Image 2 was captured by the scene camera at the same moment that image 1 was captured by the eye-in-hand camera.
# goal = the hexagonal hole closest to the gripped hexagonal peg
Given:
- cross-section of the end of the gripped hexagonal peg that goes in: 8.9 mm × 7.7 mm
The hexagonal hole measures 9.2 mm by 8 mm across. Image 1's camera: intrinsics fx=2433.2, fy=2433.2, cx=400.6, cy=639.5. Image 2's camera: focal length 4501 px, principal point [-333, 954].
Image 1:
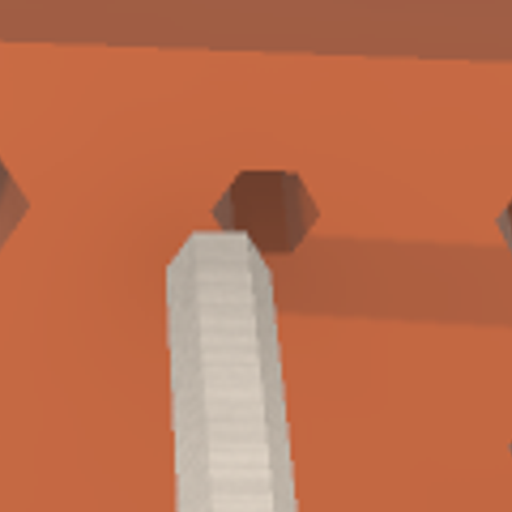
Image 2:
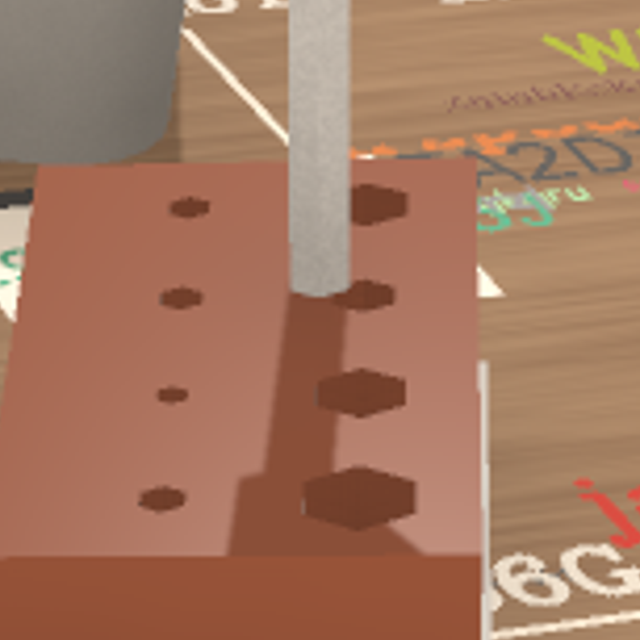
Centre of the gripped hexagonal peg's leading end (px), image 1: [218, 271]
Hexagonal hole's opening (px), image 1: [266, 213]
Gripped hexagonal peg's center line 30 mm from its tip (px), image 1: [235, 490]
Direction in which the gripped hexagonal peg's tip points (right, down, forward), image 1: [-0.10, -0.66, 0.74]
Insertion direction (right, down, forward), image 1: [-0.10, -0.66, 0.74]
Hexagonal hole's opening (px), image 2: [363, 295]
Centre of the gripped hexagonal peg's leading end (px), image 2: [319, 281]
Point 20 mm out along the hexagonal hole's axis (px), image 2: [364, 155]
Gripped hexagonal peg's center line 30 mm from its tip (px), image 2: [319, 70]
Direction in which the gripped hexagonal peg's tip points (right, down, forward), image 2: [0.09, 0.81, 0.58]
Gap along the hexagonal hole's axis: 0 mm
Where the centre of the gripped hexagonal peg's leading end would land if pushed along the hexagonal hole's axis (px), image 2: [319, 282]
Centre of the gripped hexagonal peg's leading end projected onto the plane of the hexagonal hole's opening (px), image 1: [218, 270]
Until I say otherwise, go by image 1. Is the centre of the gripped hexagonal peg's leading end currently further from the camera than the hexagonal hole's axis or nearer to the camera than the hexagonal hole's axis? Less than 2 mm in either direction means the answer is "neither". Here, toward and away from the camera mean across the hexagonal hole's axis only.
Further
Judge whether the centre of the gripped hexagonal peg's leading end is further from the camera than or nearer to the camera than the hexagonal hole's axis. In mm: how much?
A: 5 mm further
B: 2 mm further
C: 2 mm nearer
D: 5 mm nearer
A
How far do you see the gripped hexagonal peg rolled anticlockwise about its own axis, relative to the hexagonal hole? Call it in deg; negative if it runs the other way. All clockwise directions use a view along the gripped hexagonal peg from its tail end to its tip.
0.4
